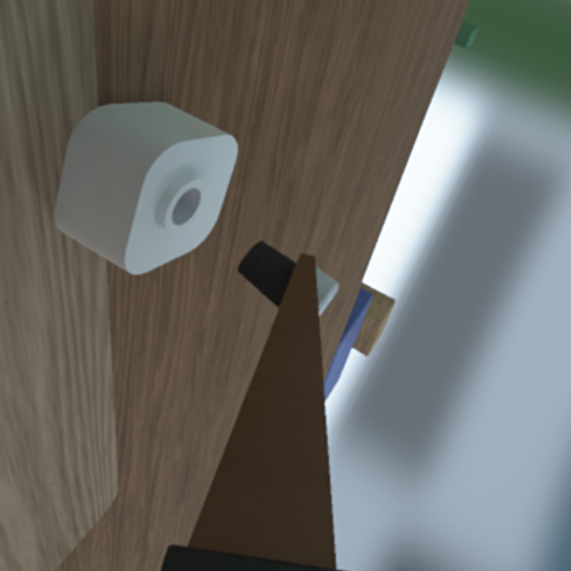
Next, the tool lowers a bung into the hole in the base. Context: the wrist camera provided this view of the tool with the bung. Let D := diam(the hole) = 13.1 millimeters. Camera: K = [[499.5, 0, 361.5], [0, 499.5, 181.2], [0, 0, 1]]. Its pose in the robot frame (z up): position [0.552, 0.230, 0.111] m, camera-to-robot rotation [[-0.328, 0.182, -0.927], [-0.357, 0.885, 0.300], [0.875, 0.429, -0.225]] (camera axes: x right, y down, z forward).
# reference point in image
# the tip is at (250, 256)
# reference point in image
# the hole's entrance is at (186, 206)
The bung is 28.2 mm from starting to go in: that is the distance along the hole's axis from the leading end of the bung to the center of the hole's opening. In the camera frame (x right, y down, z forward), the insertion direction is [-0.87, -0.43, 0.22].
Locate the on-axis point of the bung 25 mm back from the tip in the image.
(319, 309)
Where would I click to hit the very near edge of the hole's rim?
(177, 201)
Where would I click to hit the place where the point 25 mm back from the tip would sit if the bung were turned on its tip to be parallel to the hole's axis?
(324, 297)
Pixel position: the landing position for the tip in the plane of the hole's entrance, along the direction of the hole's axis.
(173, 212)
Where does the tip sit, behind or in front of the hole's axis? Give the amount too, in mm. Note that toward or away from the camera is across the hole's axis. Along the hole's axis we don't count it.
In front, 5 mm
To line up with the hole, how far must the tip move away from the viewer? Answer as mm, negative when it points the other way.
5
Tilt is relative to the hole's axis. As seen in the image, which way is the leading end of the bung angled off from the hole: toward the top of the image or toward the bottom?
top
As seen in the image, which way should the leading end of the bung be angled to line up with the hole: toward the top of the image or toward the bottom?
bottom
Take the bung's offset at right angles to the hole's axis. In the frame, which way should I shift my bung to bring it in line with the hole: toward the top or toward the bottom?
top
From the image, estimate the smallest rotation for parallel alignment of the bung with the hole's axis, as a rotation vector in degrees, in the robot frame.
[11, 2, 0]
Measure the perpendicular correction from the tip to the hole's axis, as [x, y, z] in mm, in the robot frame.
[-6.1, -0.5, 0.0]
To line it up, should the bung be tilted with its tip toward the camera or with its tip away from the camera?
Tilt it 7.1° with its tip away from the camera.
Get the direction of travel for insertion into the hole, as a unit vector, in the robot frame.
[0.00, 0.00, -1.00]
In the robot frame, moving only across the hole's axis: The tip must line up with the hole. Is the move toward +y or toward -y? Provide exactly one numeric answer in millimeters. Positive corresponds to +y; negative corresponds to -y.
0
